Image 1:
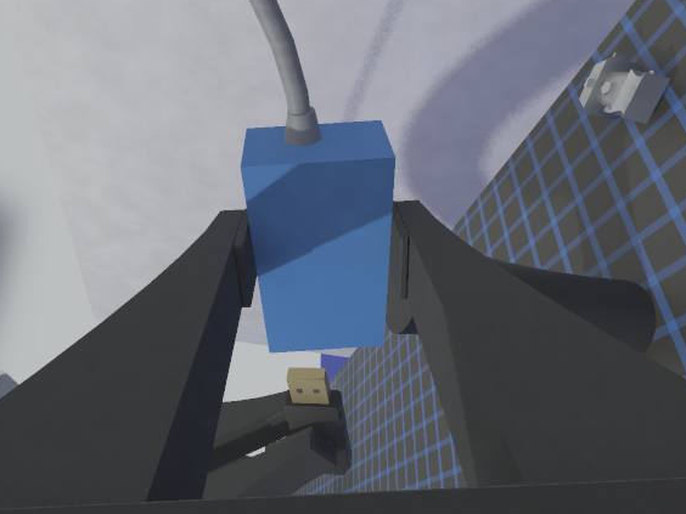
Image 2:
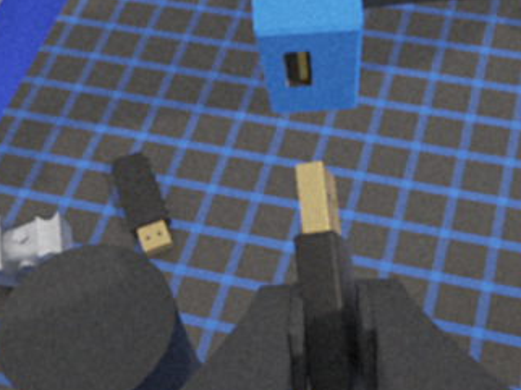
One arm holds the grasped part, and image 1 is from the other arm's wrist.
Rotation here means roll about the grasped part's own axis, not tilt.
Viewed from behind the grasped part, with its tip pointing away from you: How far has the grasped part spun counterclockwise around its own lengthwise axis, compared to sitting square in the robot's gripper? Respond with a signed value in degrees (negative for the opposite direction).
10

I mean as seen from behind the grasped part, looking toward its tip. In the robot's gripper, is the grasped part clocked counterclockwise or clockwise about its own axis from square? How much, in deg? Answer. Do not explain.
10° counterclockwise

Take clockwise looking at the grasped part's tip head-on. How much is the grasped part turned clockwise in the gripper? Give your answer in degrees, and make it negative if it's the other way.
10
